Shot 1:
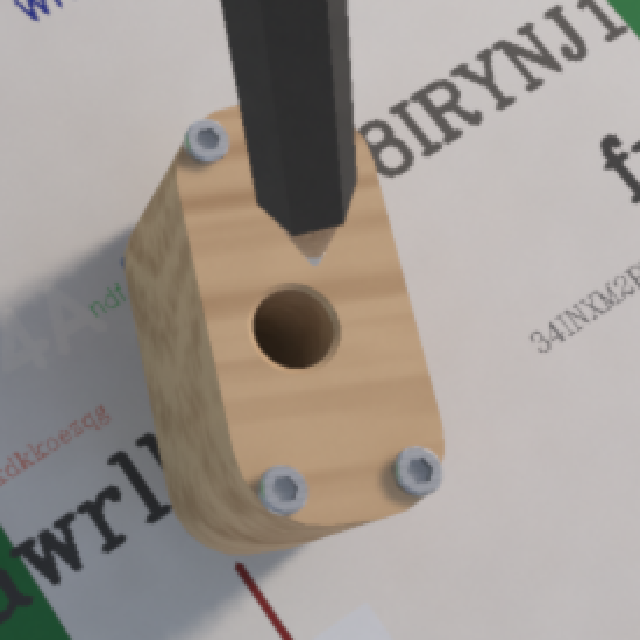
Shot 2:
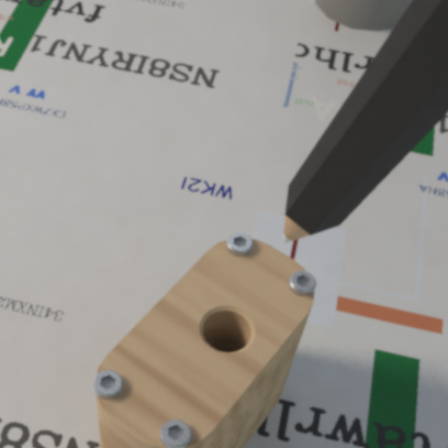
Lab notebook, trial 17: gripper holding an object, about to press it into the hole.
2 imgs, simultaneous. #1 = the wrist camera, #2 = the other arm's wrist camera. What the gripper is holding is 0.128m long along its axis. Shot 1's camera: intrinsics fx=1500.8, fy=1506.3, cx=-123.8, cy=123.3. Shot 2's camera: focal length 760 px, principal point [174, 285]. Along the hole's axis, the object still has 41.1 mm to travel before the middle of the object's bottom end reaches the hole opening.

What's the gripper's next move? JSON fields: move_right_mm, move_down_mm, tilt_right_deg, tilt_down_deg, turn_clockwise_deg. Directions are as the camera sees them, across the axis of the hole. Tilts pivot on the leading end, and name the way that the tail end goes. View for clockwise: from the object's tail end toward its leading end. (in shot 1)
{"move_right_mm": 8.4, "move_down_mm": -1.3, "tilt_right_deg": 17, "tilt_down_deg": 10, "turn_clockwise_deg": 0}
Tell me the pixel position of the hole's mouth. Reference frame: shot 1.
[294, 327]
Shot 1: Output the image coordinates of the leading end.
[314, 261]
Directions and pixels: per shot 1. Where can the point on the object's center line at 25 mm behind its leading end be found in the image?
[303, 162]
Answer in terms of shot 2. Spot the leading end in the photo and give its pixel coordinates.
[286, 239]
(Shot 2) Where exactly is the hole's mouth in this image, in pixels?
[227, 329]
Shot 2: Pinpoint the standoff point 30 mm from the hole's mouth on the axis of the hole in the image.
[242, 252]
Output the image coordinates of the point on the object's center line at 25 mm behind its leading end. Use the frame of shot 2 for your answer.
[326, 189]
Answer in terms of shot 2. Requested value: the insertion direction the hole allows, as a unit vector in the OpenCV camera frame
[-0.04, 0.57, 0.82]
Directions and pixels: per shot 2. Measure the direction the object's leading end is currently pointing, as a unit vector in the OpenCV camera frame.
[-0.12, 0.27, 0.96]
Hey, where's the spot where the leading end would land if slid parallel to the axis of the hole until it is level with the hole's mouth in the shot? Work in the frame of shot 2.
[257, 348]
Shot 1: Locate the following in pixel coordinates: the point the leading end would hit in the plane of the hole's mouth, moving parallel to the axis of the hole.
[237, 336]
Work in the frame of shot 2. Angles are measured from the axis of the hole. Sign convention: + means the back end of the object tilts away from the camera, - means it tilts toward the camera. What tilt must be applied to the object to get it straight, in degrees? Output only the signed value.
+18
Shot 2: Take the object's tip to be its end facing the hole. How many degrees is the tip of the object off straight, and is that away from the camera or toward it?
18°, away from the camera
